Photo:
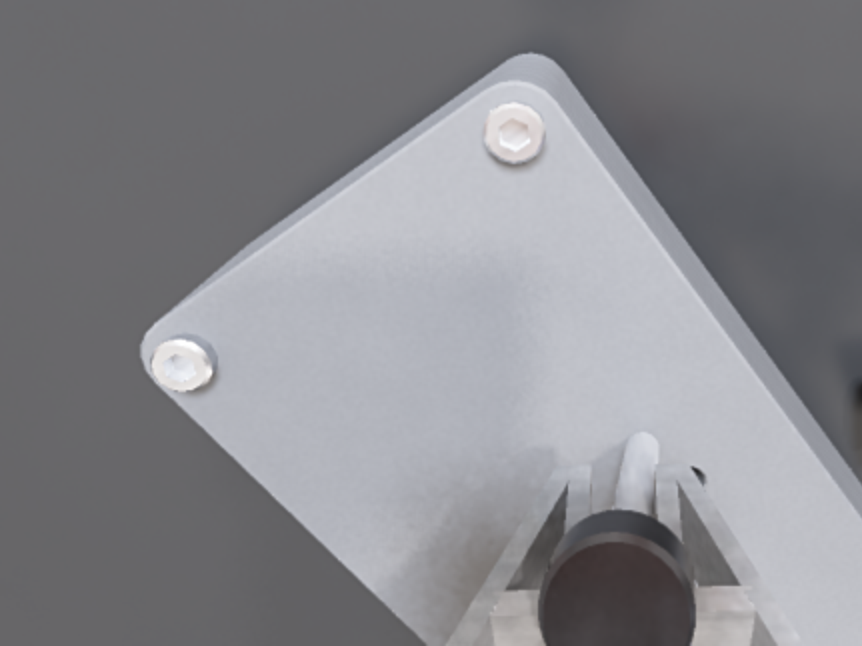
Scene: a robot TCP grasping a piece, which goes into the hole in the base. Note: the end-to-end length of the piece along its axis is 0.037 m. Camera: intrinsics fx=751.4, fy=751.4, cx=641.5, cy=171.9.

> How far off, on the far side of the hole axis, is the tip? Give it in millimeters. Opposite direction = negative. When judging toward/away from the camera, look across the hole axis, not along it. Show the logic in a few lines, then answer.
Tip at [642, 448], hole at [688, 483]
Gap along the axis ≈ 0.7 mm
Pushed straight in, it lands at [642, 444]
Its miss has a component of 45.3 px toward the camera
Scale that way ≈ 6.61 px/mm
Offset = 45.3 / 6.61 = 6.9 mm
Answer: -6.9
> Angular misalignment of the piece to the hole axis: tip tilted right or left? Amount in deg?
5° right
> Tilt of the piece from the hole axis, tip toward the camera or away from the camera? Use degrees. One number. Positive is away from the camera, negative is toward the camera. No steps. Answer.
18
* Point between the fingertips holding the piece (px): [622, 492]
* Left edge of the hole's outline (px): [670, 485]
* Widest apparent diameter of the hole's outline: 35 px
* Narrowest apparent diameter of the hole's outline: 29 px
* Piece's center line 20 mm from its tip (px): [631, 517]
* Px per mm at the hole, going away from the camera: 6.5
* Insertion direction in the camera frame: [-0.07, -0.27, 0.96]
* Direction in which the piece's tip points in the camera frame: [0.06, 0.02, 1.00]
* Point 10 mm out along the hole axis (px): [699, 540]
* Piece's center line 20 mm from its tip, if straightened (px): [657, 572]
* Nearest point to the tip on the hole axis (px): [688, 486]
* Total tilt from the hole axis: 19°
